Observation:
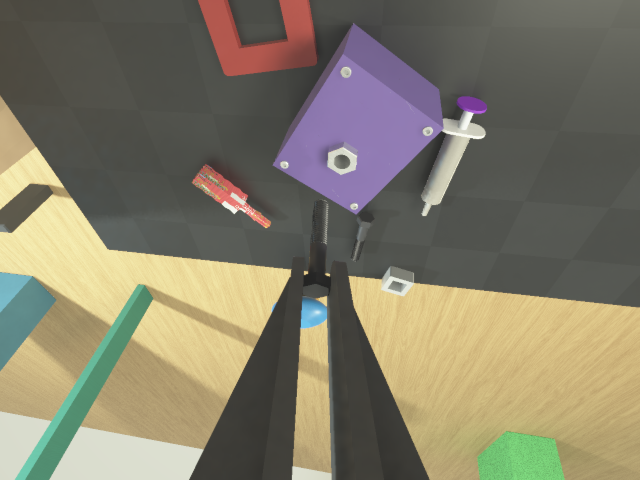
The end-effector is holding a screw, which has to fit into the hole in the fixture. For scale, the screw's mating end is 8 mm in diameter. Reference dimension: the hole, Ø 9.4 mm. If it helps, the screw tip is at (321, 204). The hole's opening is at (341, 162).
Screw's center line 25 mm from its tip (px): (318, 243)
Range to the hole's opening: 20.2 cm
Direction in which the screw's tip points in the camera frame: [0.05, -0.79, 0.61]
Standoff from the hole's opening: 29 mm
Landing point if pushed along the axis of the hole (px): (329, 170)
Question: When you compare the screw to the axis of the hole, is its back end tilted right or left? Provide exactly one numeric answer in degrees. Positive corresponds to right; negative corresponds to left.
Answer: 7
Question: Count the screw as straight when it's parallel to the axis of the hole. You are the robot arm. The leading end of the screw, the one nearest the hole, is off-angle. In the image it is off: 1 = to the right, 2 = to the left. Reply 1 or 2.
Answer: 2
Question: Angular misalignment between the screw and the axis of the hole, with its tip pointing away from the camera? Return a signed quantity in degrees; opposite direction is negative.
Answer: -4
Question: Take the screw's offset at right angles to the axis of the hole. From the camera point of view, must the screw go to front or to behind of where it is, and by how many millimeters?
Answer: To front, 8 mm
